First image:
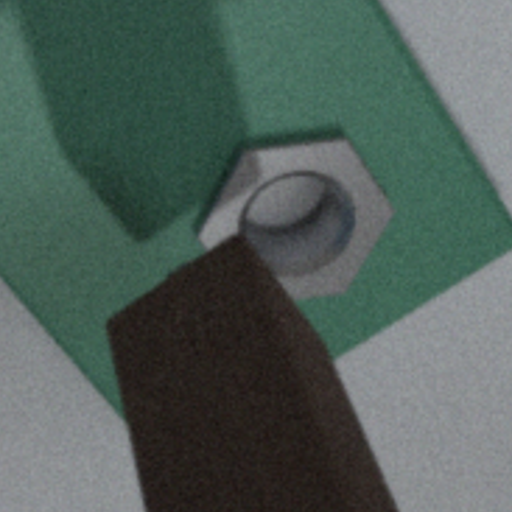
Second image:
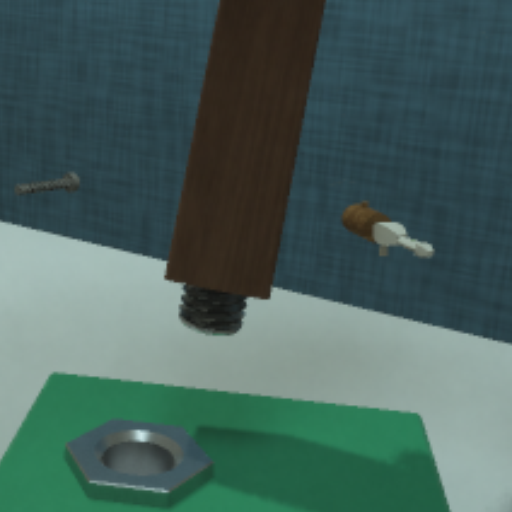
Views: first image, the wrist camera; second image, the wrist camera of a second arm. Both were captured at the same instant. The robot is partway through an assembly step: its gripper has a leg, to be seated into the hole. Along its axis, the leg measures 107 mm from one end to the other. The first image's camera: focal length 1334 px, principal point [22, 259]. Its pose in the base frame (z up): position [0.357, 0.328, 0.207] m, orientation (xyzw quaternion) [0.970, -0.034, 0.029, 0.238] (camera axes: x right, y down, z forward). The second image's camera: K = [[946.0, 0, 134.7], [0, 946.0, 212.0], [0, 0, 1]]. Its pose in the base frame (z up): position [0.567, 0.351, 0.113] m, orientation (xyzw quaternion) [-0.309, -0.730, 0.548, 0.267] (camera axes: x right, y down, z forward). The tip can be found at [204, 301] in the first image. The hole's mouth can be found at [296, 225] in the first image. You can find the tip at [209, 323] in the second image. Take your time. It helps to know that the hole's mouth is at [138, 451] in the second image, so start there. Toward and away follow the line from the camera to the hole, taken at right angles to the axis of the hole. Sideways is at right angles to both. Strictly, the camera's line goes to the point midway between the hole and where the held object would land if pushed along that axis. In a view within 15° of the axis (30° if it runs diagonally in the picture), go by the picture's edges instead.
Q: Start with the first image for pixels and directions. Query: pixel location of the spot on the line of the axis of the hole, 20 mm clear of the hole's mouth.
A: [328, 279]

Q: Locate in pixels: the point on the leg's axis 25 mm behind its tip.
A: [229, 376]

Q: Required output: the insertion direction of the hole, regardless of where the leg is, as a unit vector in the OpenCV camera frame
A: [-0.07, -0.46, 0.89]

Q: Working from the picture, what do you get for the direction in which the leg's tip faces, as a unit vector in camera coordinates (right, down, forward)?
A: [-0.01, -0.38, 0.92]

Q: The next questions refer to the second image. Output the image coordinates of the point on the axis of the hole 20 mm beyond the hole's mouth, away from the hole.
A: [143, 372]

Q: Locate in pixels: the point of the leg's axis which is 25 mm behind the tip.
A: [228, 224]

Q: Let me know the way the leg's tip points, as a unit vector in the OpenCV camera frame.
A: [-0.16, 0.95, 0.27]

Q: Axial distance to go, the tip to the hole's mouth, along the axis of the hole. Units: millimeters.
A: 27.1 mm

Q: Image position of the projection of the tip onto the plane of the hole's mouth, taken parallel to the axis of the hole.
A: [201, 425]

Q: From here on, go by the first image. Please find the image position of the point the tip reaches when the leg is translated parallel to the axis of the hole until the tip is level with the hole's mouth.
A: [174, 225]

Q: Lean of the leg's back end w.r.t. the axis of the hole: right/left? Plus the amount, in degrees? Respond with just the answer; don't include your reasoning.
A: 1 degree left

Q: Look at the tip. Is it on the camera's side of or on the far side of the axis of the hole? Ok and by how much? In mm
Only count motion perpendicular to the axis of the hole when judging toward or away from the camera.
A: 10.5 mm to the camera's side

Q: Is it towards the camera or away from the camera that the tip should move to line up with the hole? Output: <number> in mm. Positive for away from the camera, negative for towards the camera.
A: 10.5

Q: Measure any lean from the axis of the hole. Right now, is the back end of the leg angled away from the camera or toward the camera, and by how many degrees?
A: Toward the camera, 6 degrees

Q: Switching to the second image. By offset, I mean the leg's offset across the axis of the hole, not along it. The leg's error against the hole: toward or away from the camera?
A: Away

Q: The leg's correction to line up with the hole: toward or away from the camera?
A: Toward

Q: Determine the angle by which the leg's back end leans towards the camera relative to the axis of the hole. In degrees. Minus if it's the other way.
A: 0

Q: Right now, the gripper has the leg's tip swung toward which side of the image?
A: Left

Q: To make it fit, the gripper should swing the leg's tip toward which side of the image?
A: Right
